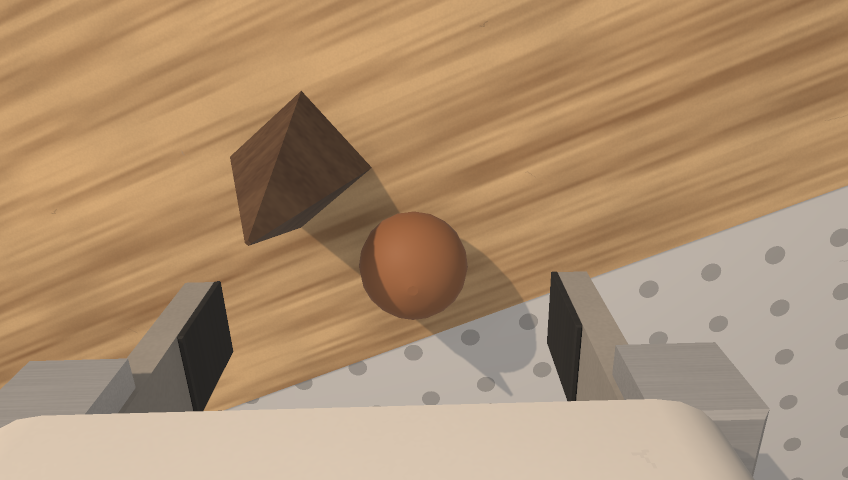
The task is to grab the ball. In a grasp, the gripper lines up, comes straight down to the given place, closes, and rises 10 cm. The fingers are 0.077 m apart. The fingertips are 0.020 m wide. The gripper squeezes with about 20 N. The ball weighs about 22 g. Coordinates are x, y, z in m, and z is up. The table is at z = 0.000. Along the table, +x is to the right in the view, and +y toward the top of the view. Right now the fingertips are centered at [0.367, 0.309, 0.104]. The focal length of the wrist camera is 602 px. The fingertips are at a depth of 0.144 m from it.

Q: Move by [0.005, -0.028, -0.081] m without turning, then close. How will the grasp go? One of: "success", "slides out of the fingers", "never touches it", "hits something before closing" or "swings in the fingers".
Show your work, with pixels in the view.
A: Open fingertips: [311, 271] and [513, 265]
Their height above the table: 0.024 m
Way in: clear.
The fingers overlap it by 0.018 m from their tips.
Width at the pads: 0.040 m
Once gripped, the pads press on it about 10° from head-on.
Weight: about 22 g
Center of mass: [413, 265], 0.001 m horizontally from the middle of where it's gripped
The pads can hold that.
Answer: success

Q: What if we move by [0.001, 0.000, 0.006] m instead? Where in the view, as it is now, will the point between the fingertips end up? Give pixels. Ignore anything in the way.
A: [388, 324]

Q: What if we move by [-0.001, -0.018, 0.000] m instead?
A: [383, 374]
